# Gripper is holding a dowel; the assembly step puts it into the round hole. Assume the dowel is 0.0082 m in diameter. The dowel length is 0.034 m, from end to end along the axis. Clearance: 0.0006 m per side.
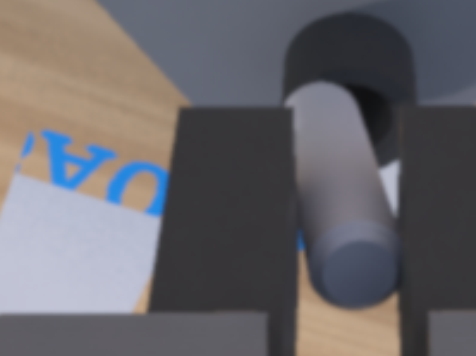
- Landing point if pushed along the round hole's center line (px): [319, 99]
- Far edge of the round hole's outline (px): [349, 156]
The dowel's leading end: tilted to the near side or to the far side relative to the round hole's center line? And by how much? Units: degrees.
Far side, 18°
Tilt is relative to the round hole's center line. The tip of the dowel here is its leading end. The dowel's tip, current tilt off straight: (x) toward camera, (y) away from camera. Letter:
y
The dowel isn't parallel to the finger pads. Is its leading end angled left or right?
Left
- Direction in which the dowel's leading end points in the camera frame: [-0.12, -0.44, 0.89]
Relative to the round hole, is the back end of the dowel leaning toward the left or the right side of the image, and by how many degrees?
Toward the right side, 6 degrees
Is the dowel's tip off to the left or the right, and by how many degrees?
The left, 6°
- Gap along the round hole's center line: 2.8 mm
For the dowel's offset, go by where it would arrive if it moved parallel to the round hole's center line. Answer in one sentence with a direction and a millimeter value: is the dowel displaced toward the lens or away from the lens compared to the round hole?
It is displaced 3.3 mm toward the lens.
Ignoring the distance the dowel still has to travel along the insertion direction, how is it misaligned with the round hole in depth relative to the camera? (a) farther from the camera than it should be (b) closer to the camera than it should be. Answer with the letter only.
b
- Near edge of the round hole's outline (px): [350, 89]
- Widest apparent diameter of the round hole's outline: 87 px
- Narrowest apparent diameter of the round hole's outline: 67 px
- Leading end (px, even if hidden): [319, 116]
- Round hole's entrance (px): [349, 123]
